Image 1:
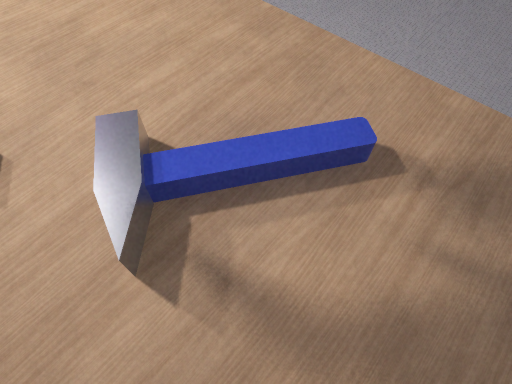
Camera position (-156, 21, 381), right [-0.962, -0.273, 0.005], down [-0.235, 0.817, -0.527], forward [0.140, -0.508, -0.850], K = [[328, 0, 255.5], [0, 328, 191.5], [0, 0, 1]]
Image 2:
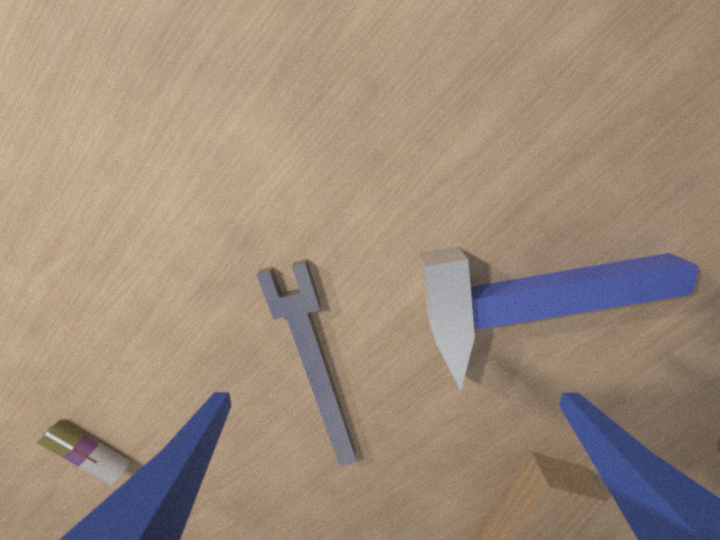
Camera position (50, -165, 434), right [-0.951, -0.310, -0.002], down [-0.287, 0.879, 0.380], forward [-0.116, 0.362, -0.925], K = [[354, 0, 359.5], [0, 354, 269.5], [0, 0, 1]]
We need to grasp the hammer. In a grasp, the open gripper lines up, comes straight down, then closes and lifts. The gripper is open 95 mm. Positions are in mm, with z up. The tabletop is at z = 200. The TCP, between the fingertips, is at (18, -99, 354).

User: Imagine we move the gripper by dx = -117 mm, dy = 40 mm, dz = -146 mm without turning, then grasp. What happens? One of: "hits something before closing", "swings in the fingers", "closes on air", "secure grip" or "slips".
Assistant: hits something before closing

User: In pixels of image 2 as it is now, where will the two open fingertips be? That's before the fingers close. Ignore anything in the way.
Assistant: (443, 337) and (570, 337)

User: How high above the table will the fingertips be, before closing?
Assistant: 8 mm

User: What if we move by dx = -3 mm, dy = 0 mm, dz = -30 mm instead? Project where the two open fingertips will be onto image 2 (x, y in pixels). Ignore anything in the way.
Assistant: (266, 341) and (525, 341)

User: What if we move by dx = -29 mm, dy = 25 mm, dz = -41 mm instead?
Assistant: (318, 390) and (539, 390)
